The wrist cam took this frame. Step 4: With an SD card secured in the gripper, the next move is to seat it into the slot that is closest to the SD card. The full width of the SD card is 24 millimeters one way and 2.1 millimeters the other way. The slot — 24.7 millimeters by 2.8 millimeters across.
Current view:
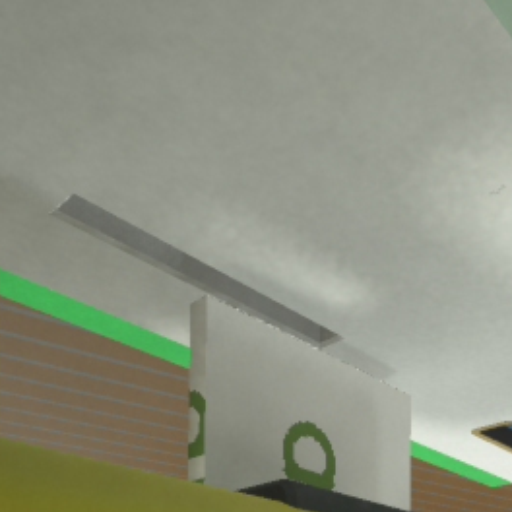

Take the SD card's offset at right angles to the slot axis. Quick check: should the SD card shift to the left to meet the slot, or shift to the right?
It should shift to the left.
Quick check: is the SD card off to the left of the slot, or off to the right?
It's off to the right.
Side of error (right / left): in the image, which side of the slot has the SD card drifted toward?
Right
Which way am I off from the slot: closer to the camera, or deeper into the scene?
Deeper into the scene.
